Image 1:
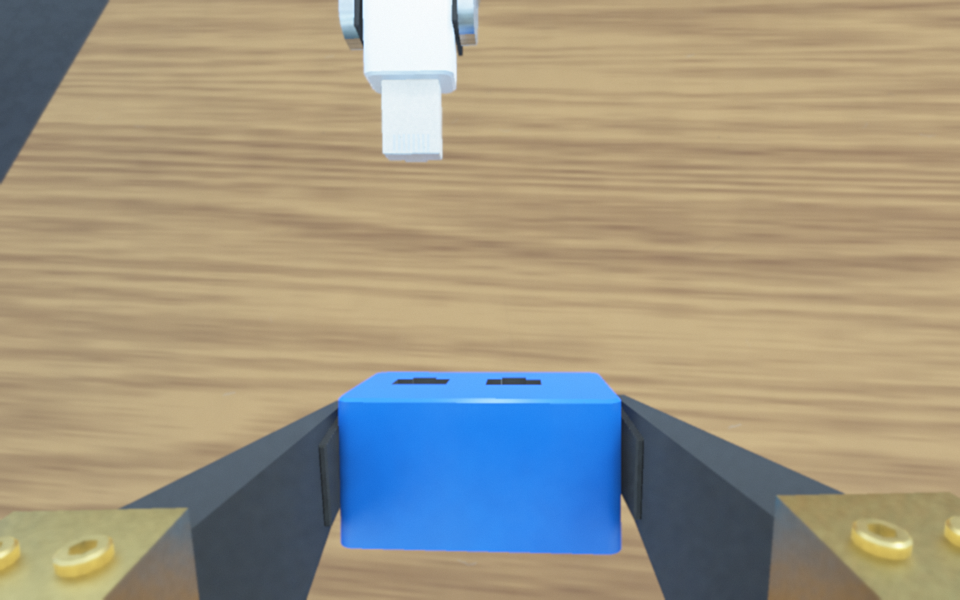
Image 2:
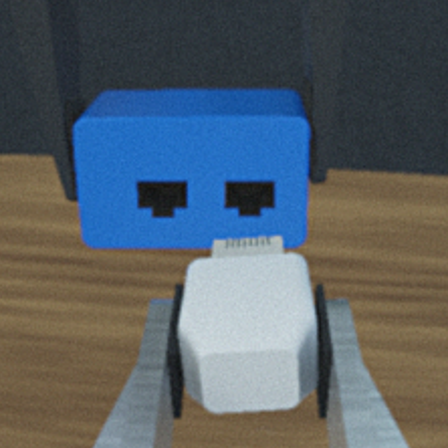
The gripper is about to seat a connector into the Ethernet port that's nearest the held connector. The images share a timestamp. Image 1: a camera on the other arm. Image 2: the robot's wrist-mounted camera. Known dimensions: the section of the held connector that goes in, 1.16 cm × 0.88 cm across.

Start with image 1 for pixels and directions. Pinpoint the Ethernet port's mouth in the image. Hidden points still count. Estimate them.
(421, 381)
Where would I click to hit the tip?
(413, 157)
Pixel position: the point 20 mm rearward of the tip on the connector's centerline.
(411, 60)
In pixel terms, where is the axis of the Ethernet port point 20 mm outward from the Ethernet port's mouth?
(420, 293)
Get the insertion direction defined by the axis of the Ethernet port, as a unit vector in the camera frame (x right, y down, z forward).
[0.01, 1.00, 0.03]
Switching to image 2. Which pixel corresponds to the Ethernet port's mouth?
(249, 194)
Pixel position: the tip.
(249, 255)
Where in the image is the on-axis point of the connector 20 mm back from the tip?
(249, 309)
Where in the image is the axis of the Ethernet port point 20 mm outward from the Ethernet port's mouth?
(249, 227)
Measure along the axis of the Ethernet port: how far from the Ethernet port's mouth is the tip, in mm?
49 mm
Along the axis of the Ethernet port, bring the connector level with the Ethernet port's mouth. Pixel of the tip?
(249, 166)
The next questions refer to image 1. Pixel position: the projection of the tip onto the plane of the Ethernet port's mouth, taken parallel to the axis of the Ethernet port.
(416, 387)
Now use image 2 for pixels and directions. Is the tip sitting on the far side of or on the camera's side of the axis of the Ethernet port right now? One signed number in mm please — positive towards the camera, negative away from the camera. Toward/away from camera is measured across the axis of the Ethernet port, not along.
7
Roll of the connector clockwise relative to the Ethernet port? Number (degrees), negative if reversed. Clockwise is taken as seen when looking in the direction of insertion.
-3.9
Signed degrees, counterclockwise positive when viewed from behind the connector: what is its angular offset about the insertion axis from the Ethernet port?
+3.9
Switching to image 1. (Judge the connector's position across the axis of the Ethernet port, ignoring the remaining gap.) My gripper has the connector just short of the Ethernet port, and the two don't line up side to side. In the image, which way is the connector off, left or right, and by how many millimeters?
Left, 1 mm
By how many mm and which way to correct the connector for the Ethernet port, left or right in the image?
1 mm right
